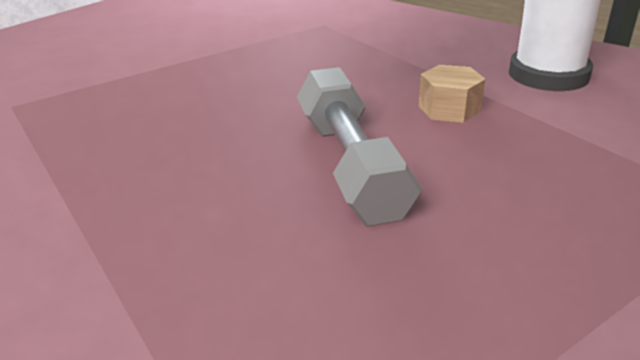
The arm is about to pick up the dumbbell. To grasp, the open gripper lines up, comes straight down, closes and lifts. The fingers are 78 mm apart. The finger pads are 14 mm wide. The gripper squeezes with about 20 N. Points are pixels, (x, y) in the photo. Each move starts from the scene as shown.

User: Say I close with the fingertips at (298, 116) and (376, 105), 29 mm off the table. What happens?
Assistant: It slips out of the fingers as they lift.

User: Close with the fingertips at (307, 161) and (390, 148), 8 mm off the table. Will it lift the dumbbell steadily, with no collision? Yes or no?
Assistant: Yes
